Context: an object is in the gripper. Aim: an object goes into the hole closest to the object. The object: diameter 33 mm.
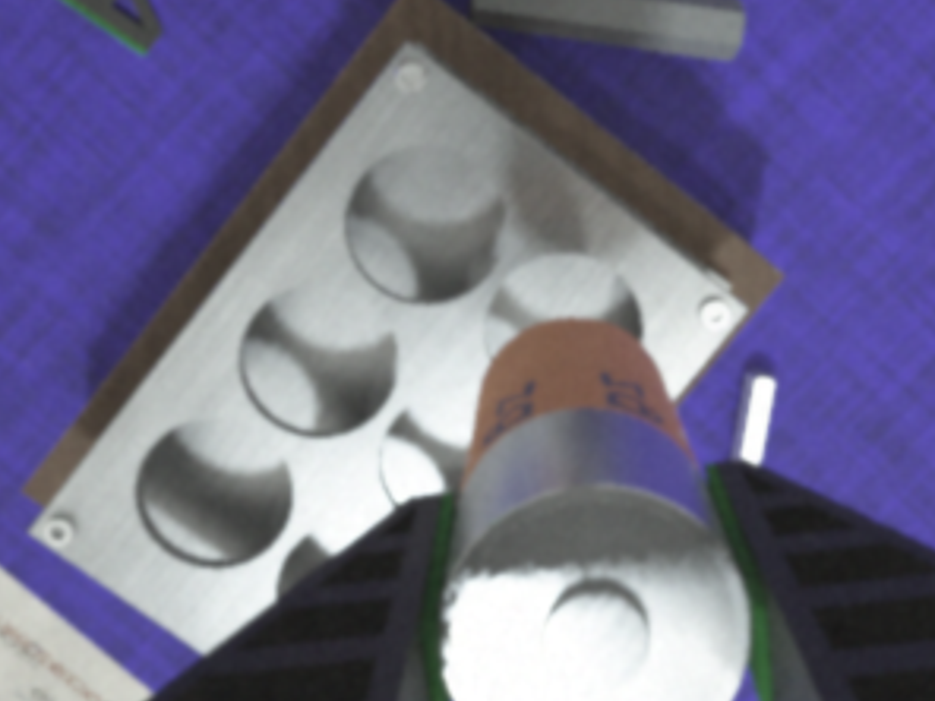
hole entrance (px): (564, 332)
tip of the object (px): (572, 409)
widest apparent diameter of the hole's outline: 160 px
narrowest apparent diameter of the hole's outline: 154 px
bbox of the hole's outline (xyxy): [484, 253, 643, 409]
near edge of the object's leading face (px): (562, 316)
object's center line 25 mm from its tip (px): (579, 477)
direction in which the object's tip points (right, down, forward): [-0.02, -0.10, 0.99]
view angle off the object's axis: 22°
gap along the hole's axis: 41.4 mm
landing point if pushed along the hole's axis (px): (564, 334)
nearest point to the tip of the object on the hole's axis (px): (572, 406)
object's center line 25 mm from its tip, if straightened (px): (579, 477)

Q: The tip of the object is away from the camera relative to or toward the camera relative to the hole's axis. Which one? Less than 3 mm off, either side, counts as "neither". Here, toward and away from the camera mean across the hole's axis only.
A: neither

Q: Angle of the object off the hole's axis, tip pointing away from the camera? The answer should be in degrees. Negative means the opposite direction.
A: 0
